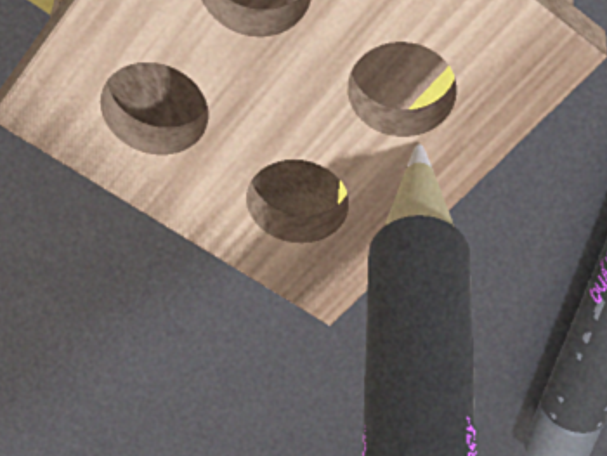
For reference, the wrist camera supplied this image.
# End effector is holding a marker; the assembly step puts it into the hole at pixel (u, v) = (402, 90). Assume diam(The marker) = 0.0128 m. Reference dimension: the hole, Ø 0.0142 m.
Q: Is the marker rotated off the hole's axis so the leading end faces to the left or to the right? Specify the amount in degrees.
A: left, 1.2°
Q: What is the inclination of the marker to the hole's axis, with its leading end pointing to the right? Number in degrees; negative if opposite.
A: -1.2
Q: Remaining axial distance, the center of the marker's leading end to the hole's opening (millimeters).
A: 2 mm
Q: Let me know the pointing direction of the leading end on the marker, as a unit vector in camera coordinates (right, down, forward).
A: [0.00, -0.79, 0.61]
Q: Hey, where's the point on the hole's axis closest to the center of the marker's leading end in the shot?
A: (401, 97)
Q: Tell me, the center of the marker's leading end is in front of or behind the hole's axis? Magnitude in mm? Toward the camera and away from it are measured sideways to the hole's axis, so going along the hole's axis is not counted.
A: behind, 8 mm
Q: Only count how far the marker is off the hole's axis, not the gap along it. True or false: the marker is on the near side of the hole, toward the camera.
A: False
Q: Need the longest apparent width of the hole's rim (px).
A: 109 px
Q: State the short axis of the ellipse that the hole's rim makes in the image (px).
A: 94 px
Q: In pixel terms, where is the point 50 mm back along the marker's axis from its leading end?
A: (419, 418)
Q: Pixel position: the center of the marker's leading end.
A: (419, 148)
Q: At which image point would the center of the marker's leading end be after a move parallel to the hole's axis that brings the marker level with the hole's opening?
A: (419, 141)
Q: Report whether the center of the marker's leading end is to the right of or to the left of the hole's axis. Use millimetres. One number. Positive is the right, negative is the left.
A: +3
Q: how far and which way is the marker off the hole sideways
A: 3 mm right
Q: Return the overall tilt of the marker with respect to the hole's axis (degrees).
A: 1.2°
